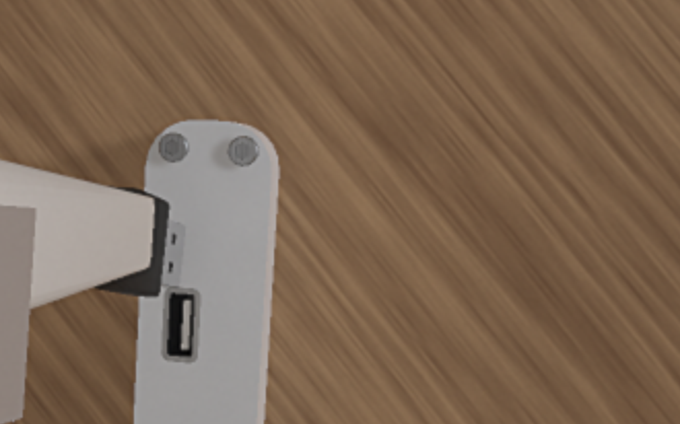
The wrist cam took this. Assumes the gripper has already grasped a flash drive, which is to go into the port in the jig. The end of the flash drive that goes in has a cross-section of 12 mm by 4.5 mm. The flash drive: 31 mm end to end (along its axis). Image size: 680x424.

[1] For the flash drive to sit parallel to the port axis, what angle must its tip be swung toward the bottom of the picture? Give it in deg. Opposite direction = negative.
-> -12
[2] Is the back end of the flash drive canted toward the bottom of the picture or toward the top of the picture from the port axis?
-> Up
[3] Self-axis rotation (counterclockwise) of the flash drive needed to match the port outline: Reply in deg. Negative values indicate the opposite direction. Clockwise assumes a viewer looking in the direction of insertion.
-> 0
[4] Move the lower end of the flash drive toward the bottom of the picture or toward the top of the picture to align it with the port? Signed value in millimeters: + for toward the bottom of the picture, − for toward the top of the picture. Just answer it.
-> 14
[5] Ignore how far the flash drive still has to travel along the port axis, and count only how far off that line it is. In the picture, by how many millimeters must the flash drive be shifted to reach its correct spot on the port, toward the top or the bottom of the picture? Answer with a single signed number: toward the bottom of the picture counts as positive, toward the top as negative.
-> +14 mm
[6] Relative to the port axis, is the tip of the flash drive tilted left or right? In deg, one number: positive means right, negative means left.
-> 11
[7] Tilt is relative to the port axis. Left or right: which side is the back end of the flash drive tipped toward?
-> Left
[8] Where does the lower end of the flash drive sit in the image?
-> [172, 255]
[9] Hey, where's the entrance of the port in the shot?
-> [180, 325]
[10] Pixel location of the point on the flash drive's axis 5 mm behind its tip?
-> [162, 252]
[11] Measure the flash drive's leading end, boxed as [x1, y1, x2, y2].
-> [157, 224, 186, 288]
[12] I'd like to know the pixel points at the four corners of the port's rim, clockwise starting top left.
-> [169, 292], [195, 294], [192, 357], [166, 355]
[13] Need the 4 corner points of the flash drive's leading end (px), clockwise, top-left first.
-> [164, 224], [186, 225], [179, 288], [157, 286]
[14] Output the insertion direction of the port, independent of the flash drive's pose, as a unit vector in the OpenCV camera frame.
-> [0.22, -0.08, 0.97]
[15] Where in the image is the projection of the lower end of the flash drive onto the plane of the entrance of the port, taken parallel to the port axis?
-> [178, 252]
